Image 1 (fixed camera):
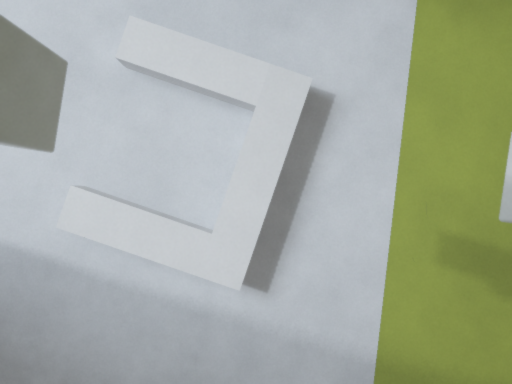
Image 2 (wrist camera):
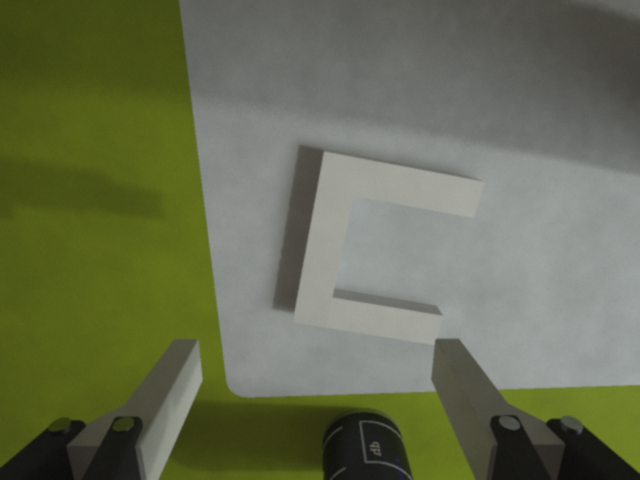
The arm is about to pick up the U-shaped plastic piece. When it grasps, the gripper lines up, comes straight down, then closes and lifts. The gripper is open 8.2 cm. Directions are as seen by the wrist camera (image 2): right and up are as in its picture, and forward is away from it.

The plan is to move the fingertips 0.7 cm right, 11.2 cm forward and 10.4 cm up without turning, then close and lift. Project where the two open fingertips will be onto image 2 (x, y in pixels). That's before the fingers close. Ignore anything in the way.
(265, 144) and (393, 144)

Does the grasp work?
No

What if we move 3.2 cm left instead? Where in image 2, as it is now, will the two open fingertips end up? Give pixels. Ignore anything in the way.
(109, 360) and (342, 360)
